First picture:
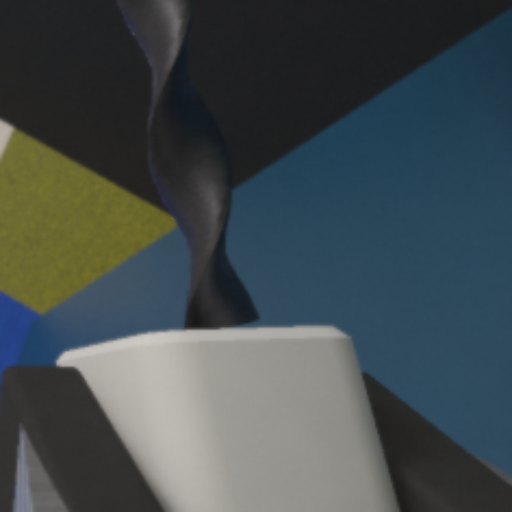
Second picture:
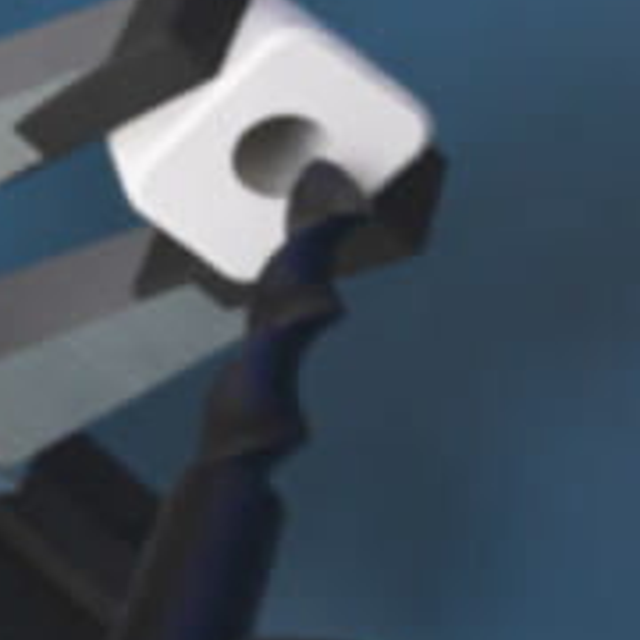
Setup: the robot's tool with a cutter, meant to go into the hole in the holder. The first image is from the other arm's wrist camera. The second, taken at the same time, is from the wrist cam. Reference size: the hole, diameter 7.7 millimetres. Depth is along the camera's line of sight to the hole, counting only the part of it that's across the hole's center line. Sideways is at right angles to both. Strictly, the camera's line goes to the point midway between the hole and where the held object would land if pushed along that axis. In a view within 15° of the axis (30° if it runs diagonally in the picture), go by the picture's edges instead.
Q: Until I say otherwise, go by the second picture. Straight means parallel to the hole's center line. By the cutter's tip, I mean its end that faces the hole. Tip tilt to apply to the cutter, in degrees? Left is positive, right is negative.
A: +19°
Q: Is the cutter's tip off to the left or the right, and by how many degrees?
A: The right, 19°
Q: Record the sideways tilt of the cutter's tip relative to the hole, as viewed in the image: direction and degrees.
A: Right, 19°
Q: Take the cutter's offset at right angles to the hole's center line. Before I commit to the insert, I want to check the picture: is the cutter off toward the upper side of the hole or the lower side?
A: It's off toward the lower side in the picture.
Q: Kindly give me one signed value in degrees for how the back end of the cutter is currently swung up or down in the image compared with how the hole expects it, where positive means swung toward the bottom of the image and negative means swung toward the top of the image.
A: +10°
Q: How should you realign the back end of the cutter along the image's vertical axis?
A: Tilt it up
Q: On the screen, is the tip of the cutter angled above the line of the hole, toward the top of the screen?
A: Yes
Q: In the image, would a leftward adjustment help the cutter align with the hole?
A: Yes
